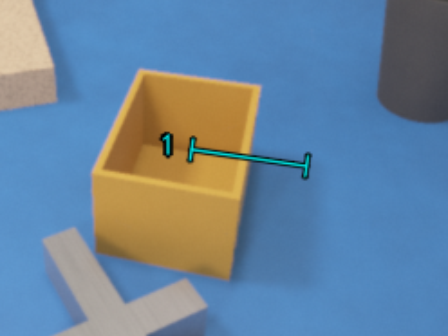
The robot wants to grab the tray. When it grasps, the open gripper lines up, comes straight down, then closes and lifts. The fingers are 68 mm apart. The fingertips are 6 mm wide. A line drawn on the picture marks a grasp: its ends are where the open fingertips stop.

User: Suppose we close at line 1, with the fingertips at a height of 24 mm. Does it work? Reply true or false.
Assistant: true
